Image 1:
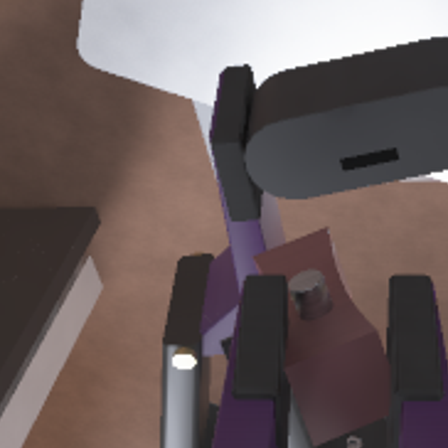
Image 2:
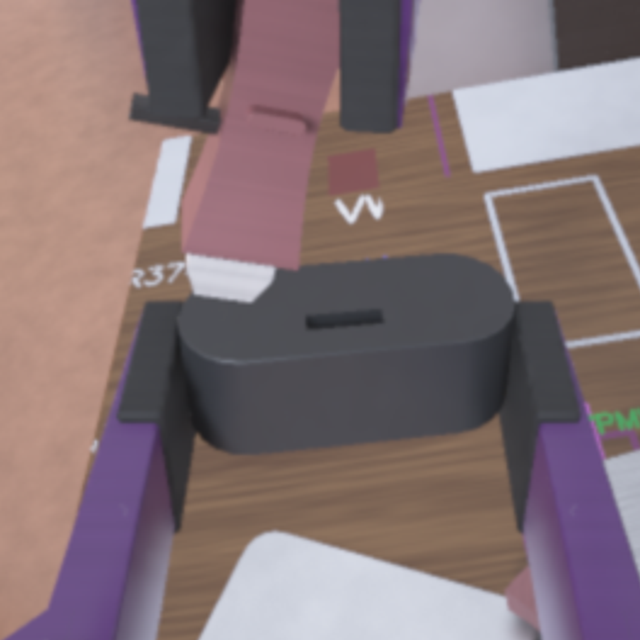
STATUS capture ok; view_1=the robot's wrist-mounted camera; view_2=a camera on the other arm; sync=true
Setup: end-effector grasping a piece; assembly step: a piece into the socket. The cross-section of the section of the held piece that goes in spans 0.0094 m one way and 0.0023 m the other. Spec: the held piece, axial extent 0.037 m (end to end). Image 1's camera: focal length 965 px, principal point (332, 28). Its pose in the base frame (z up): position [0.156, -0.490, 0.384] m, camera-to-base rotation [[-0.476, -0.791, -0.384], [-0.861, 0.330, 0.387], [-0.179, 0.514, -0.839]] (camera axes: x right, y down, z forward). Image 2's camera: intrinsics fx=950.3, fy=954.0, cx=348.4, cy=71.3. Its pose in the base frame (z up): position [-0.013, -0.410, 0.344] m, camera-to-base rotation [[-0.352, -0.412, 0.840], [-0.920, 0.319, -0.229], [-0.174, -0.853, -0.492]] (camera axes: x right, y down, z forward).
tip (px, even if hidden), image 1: (294, 253)
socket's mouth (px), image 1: (369, 159)
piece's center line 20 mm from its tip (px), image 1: (318, 316)
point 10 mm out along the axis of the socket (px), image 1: (370, 198)
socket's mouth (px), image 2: (344, 319)
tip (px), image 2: (223, 294)
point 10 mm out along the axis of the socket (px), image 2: (343, 256)
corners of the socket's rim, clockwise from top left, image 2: (304, 315), (381, 308), (384, 323), (306, 330)
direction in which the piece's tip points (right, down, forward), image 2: [-0.25, 0.94, 0.25]
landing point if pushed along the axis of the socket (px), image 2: (229, 370)
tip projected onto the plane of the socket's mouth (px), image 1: (297, 206)
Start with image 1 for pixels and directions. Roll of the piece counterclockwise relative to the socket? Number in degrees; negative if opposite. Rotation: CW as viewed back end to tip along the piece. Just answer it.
1
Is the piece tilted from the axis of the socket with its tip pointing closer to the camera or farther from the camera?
farther
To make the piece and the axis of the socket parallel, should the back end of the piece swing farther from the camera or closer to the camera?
farther
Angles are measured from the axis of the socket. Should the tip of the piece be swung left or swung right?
It should be swung right.
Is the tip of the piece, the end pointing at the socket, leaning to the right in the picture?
No
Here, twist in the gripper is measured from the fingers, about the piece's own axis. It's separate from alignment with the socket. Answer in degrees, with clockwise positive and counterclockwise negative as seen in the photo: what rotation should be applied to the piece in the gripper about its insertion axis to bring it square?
+18°
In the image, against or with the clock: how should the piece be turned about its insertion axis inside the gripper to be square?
with the clock
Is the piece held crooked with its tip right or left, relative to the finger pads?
left
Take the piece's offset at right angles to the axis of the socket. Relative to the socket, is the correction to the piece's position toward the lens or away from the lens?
Toward the lens
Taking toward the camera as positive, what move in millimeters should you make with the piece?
10.3 mm
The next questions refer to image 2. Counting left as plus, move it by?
-14.0 mm
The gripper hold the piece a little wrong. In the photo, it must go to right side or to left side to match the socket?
Right side
